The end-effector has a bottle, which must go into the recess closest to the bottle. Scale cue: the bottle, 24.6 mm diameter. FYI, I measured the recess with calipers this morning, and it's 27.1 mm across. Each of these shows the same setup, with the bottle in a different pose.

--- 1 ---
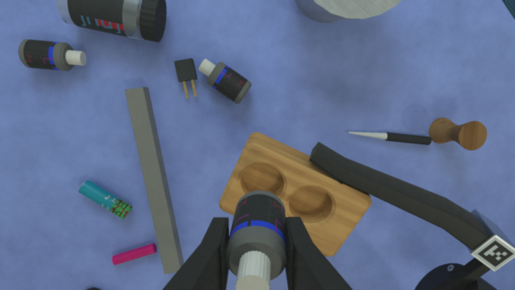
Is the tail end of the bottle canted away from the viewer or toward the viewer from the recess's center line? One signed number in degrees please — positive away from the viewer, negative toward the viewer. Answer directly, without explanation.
0.6

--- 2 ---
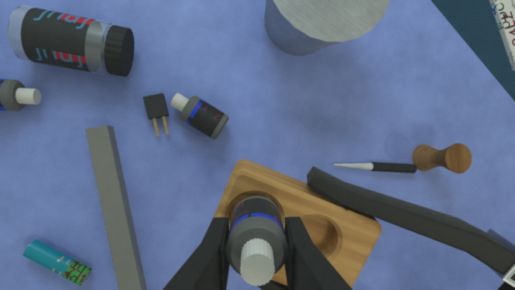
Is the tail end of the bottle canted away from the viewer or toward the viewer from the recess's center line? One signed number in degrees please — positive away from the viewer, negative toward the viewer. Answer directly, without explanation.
-3.4

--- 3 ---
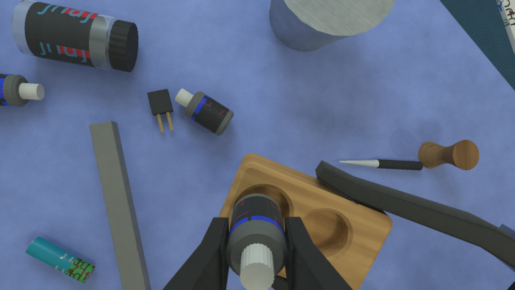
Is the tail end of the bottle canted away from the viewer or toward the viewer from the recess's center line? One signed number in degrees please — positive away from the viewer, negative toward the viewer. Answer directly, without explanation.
2.6

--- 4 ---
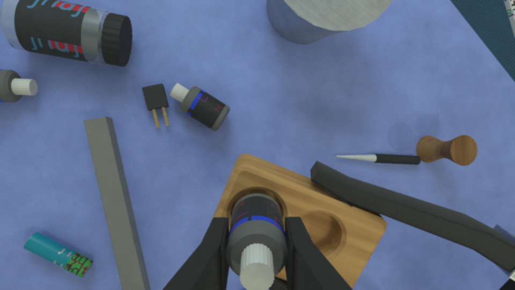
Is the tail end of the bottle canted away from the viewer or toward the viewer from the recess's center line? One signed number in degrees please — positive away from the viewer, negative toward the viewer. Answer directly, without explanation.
0.0
